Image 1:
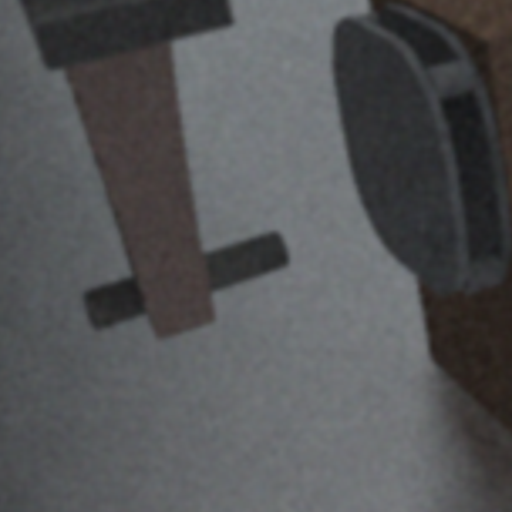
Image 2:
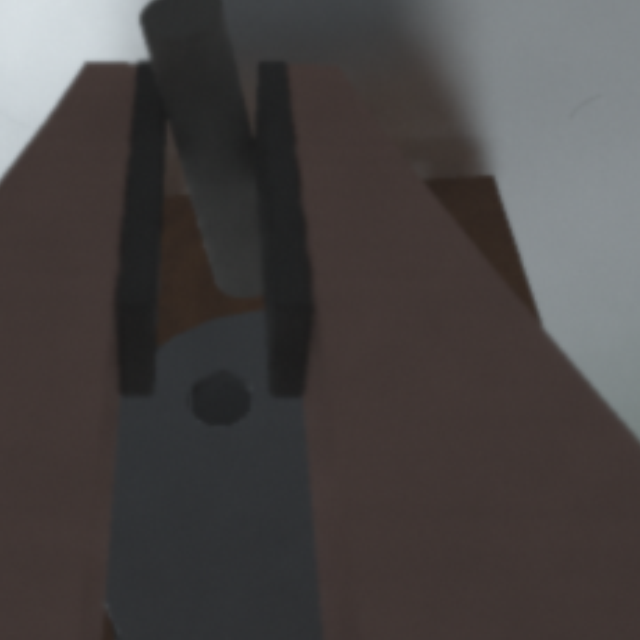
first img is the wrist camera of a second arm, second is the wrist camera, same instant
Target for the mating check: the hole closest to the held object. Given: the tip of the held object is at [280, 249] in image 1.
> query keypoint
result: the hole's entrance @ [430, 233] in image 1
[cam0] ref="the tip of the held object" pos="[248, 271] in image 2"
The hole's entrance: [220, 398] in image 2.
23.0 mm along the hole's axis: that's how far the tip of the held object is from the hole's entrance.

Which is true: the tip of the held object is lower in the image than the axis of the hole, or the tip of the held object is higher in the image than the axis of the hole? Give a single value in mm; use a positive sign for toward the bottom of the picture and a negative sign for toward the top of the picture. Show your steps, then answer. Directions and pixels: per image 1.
Tip at [280, 249], hole at [430, 233]
Gap along the axis ≈ 23.0 mm
Pushed straight in, it lands at [417, 205]
Its miss has a component of 31.0 px toward the top of the picture
Scale that way ≈ 6.04 px/mm
Offset = 31.0 / 6.04 = 5.1 mm
Answer: -5.1
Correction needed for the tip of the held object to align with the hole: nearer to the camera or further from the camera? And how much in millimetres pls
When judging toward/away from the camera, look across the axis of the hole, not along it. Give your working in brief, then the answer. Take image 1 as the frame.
Image 1: tip at [280, 249], hole at [430, 233]
Image 2: tip at [248, 271], hole at [220, 398]
Let g be the gap along the axis, d the offset away from image 1's camera, and s the offset downward in image 1
s ≈ -5.1 mm
In image 1 it looks 22.6 mm out along the axis: 0.95 g + 0.3 d = 22.6
In image 2 it looks 3.9 mm across the axis (right is positive): 0.94 d - 0.33 s = 3.9
Solving: g = 23.0 mm, d = 2.4 mm
Answer: Nearer, 2.4 mm
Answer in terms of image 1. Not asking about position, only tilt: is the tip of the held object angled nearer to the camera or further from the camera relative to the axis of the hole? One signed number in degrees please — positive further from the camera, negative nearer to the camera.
+7
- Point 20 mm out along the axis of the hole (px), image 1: [312, 273]
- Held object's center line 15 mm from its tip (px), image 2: [217, 151]
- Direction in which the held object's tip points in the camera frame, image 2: [0.19, 0.74, 0.65]
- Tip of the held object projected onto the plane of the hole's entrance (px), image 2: [261, 425]
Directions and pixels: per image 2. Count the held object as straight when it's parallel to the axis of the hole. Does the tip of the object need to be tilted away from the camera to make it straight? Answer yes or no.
no
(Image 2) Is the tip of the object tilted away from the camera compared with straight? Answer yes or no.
yes
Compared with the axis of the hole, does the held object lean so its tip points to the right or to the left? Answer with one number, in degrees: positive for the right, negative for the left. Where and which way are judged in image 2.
+7
